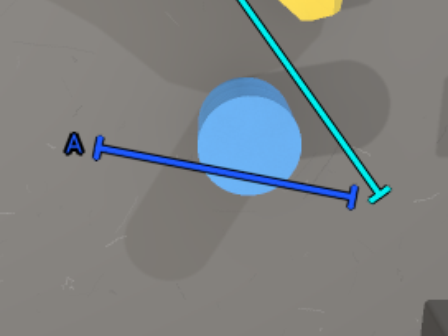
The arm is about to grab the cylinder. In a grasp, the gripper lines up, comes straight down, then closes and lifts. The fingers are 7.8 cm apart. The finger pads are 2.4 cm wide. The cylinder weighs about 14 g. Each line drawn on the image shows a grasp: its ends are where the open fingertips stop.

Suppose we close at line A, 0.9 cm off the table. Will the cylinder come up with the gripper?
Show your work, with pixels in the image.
Open fingertips: (98, 147) and (352, 197)
Way in: clear.
The fingers overlap it by 1.6 cm from their tips.
Width at the pads: 2.8 cm
Once gripped, the pads press on it about 10° from head-on.
Weight: about 14 g
Center of mass: (247, 134), 0.9 cm horizontally from the middle of where it's gripped
The pads can hold that.
Answer: Yes
